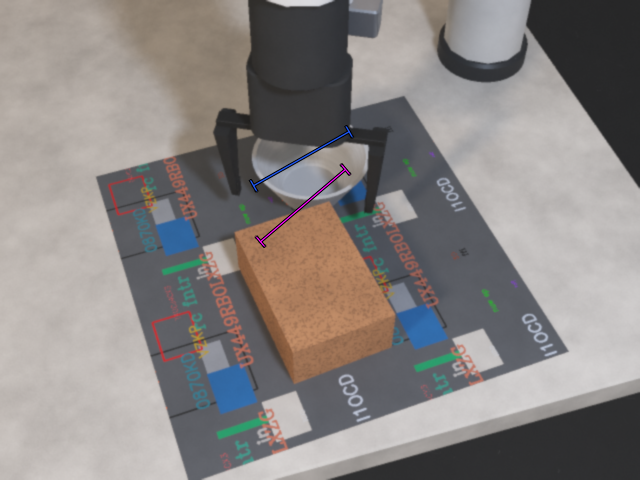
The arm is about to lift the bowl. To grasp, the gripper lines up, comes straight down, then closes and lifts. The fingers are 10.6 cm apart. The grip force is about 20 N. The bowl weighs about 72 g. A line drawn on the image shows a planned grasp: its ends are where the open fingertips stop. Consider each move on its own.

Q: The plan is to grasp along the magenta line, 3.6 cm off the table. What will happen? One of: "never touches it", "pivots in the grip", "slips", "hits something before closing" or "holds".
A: hits something before closing

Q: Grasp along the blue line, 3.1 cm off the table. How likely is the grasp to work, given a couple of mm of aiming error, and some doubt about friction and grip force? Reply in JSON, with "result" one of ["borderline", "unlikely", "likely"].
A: {"result": "likely"}
